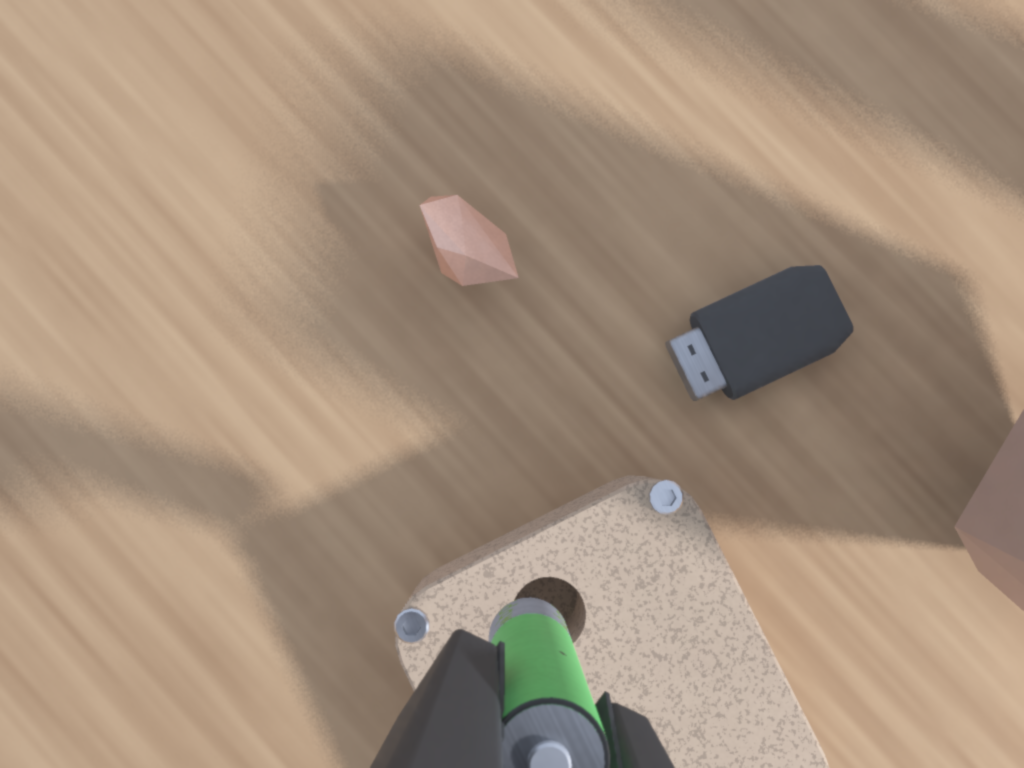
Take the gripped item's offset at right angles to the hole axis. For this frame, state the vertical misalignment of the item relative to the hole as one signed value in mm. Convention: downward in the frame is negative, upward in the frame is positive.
-1 mm

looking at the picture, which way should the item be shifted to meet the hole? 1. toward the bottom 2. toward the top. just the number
2

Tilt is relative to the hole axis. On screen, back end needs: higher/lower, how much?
Higher, 2°

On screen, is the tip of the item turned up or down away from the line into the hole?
up

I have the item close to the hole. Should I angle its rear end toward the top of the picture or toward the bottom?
Top

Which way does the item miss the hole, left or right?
left
